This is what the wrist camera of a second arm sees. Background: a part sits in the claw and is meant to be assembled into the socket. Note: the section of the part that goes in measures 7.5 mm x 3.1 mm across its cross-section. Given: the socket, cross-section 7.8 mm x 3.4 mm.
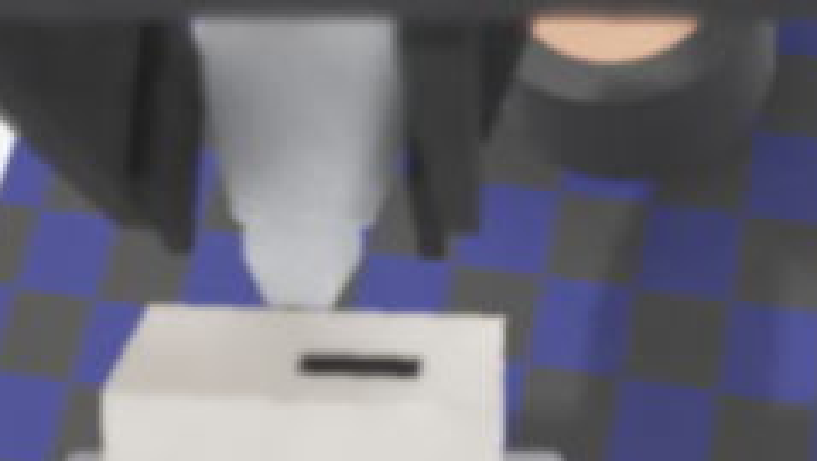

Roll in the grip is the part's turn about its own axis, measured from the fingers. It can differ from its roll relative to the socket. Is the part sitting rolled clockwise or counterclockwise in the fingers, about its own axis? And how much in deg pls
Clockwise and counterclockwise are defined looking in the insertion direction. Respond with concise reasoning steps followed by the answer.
Across its tip, its midline runs from [272, 304] to [325, 307]
Square in the fingers, that would run from [269, 304] to [328, 307]
So it's rolled about 22° clockwise
Answer: 22° clockwise
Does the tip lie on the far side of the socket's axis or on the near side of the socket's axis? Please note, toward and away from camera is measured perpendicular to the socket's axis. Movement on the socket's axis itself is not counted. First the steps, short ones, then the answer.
Tip at [298, 306], socket at [360, 365]
Gap along the axis ≈ 1.9 mm
Pushed straight in, it lands at [298, 332]
Its miss has a component of 33.7 px to the far side
Scale that way ≈ 5.79 px/mm
Offset = 33.7 / 5.79 = 5.8 mm
Answer: far side
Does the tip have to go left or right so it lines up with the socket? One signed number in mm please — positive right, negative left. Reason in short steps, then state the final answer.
Tip at [298, 306], socket at [360, 365]
Gap along the axis ≈ 1.9 mm
Pushed straight in, it lands at [298, 332]
Its miss has a component of 60.8 px left
Scale that way ≈ 15.05 px/mm
Offset = 60.8 / 15.05 = 4.0 mm
Answer: +4.0
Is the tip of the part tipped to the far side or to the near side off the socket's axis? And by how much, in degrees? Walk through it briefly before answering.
If it were straight, the part would be seen about 69° from end-on
It's seen about 89° from end-on
Its rear end leans 89 - 69 = 20° to the far side, so its tip points to the near side
Answer: 20° to the near side
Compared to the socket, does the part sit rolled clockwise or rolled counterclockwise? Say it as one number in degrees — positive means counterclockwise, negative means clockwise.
-22
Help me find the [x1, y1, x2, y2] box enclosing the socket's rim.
[297, 353, 421, 378]
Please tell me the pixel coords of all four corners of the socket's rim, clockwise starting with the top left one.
[303, 353], [421, 357], [418, 378], [297, 373]
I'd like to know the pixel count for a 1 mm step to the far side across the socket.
6.0
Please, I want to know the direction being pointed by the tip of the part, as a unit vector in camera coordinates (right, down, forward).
[-0.05, 0.99, -0.13]
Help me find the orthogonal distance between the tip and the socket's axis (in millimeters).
7.1
